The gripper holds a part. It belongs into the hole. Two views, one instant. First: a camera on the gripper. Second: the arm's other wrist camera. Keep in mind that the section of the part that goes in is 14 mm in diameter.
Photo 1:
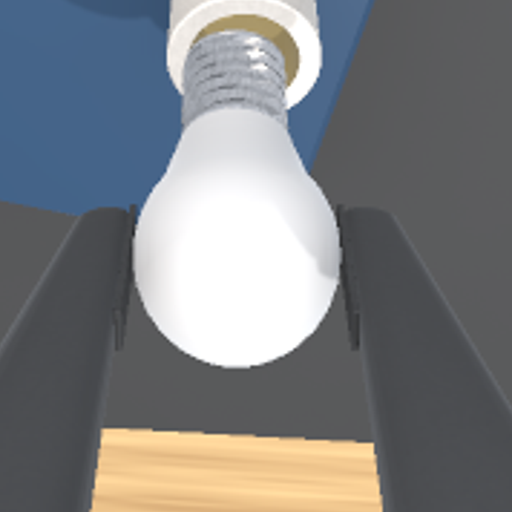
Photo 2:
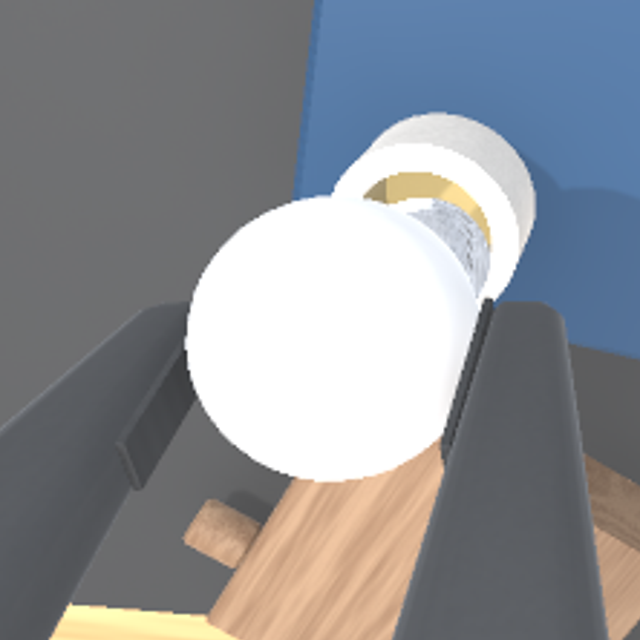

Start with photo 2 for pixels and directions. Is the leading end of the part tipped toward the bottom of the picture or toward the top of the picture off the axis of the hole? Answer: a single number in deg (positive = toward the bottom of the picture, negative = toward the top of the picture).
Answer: +9.4
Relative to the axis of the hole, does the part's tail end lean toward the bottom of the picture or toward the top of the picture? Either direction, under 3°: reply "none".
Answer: Up
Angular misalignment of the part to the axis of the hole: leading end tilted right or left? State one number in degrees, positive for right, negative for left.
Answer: +1.1
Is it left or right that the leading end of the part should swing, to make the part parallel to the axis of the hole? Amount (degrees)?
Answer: 1.1° left
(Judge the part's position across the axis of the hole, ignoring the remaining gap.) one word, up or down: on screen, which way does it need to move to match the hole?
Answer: up
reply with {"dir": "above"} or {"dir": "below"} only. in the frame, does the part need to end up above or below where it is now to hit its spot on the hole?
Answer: {"dir": "above"}
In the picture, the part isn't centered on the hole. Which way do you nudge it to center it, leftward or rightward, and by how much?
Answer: Leftward, 1.4 mm
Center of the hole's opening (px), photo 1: (243, 60)
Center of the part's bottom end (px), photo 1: (233, 63)
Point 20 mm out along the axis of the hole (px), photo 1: (244, 161)
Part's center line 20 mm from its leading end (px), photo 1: (235, 185)
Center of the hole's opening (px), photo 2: (421, 237)
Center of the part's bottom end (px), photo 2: (429, 257)
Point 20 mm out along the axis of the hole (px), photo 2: (370, 316)
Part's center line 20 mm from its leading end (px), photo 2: (372, 307)
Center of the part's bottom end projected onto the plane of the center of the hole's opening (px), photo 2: (435, 249)
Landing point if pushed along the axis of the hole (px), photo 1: (234, 52)
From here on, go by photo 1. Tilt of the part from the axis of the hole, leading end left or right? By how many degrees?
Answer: 0.8° left
